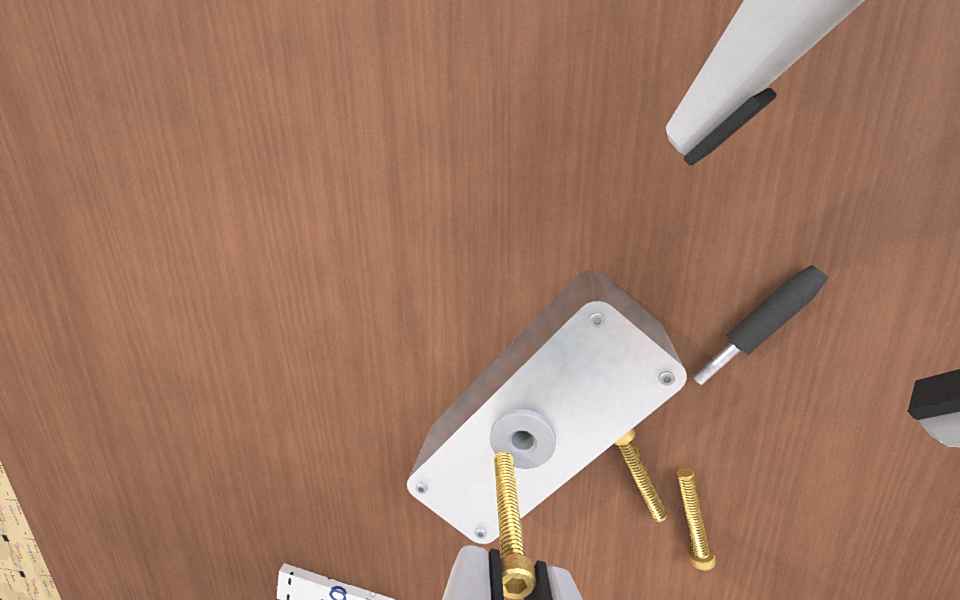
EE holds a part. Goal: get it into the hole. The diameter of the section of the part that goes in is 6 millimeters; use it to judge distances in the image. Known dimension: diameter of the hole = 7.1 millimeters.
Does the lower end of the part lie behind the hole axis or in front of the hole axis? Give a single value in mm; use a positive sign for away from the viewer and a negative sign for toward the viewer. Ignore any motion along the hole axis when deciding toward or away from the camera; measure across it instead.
5
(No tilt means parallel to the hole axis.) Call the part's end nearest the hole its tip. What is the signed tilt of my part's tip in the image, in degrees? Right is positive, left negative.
-10.0°
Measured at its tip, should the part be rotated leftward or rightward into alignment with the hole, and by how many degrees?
Rightward, 10.0°
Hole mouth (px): (522, 442)
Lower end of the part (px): (503, 458)
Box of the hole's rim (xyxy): [510, 433, 533, 451]
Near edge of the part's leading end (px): (504, 450)
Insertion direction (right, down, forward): [0.17, -0.34, 0.92]
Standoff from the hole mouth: 3 mm
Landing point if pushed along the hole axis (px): (504, 451)
